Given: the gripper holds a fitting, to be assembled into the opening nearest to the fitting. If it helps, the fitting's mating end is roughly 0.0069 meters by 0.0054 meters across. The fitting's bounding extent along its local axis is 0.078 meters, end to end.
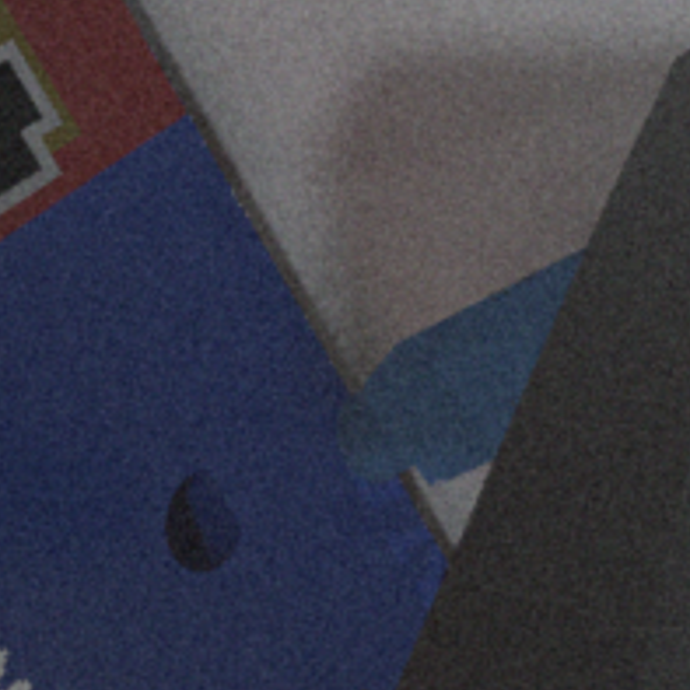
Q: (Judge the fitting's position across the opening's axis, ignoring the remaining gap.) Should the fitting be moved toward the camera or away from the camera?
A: toward the camera
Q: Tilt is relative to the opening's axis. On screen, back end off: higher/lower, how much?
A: Higher, 10°
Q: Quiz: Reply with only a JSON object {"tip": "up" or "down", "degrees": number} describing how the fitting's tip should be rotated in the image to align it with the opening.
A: {"tip": "up", "degrees": 10}
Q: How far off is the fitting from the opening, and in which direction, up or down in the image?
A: 3 mm up
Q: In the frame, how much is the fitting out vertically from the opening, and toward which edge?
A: 3 mm, toward the top edge
